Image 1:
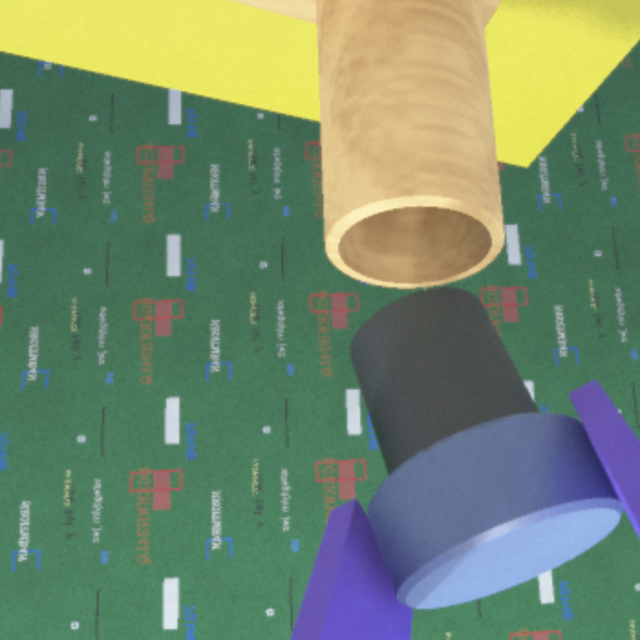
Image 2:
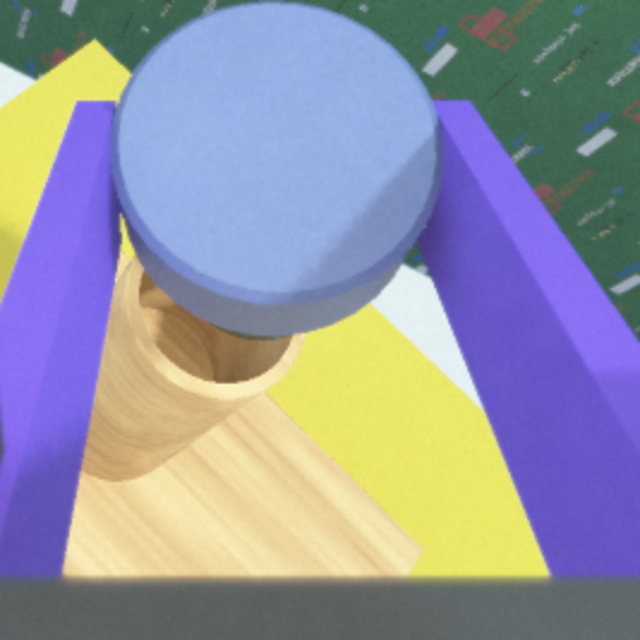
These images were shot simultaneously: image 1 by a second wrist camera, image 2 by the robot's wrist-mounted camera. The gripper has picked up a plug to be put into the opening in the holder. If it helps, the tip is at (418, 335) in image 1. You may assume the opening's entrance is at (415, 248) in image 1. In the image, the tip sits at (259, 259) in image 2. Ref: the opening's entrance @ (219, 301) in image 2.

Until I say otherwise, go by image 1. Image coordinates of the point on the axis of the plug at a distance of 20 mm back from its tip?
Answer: (461, 438)
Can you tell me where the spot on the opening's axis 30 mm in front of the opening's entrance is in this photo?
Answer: (426, 421)
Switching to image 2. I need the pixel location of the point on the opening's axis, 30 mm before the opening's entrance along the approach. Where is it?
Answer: (296, 222)
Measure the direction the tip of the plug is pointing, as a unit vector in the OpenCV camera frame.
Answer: [0.00, 0.43, 0.90]
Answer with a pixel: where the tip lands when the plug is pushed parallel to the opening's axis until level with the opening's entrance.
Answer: (224, 295)
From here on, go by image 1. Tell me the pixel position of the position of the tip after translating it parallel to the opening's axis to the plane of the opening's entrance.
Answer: (412, 252)
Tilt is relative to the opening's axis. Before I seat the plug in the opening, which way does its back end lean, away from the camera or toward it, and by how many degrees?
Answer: Toward the camera, by 11 degrees.
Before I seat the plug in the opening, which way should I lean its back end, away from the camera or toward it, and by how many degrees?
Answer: Away from the camera, by 11 degrees.
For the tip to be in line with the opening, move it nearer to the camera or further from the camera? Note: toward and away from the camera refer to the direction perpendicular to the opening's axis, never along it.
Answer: Nearer
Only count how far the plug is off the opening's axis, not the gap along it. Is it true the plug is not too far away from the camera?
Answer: No
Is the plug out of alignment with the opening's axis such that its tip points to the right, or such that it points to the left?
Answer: Left
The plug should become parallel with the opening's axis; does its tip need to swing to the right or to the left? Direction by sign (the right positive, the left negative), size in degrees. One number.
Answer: +16
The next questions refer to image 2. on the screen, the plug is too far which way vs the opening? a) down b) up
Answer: b
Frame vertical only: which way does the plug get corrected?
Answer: Toward the bottom
